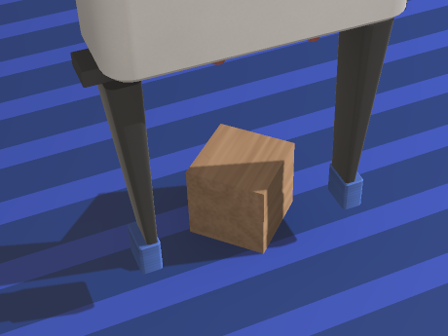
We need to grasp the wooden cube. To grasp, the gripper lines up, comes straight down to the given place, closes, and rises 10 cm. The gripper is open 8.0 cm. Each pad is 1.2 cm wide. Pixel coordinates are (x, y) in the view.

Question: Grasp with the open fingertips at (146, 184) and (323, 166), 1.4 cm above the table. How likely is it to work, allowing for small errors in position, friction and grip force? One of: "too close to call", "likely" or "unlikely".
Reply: too close to call
